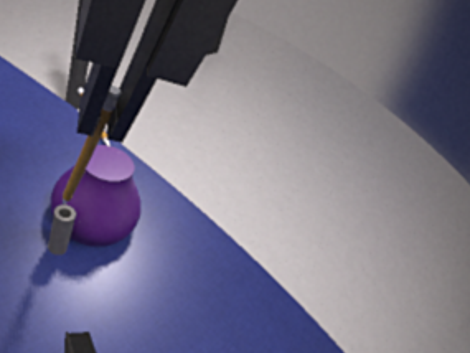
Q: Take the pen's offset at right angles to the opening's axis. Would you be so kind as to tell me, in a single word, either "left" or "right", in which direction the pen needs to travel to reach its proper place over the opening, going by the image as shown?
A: right

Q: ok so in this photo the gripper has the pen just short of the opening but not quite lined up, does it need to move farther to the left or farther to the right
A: farther to the right

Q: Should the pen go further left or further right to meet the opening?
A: right

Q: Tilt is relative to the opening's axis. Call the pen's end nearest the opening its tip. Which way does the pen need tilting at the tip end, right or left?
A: Right

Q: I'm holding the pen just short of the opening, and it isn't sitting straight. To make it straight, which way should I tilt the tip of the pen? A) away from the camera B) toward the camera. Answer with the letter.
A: B

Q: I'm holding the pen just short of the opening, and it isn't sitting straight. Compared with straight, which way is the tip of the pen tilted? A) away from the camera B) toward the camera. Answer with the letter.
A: A

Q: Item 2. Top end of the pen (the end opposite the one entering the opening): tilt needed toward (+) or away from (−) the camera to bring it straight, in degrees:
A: -18°
